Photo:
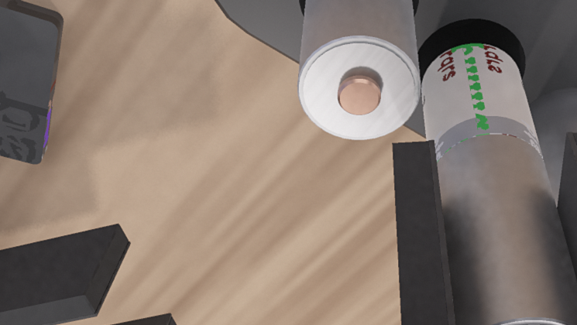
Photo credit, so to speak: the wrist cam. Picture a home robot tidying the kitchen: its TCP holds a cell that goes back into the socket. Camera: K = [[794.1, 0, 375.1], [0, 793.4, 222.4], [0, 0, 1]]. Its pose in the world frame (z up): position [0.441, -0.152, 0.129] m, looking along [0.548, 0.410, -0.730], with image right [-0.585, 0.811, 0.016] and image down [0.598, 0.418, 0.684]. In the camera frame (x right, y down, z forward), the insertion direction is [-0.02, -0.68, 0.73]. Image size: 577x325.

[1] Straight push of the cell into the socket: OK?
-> Yes. It's lined up and straight, so push it straight in.

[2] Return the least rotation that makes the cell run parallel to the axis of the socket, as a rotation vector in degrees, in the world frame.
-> [0, 0, 0]

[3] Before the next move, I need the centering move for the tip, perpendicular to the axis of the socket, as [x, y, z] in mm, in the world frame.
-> [-0.7, -0.4, 0.0]

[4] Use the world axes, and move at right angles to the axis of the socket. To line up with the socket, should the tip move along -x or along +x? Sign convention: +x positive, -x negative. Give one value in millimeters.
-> -1
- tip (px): [470, 86]
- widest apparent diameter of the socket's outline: 114 px
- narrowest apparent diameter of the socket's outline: 95 px
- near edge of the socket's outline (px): [460, 20]
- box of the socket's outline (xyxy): [413, 18, 525, 115]
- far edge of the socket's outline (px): [477, 114]
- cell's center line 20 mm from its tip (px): [487, 173]
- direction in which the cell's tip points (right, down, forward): [-0.02, -0.68, 0.73]
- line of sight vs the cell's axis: 33.8°

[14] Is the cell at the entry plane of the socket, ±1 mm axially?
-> no
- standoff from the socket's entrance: 3 mm
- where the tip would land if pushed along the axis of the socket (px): [468, 73]
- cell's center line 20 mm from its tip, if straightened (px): [487, 174]
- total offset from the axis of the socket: 1 mm
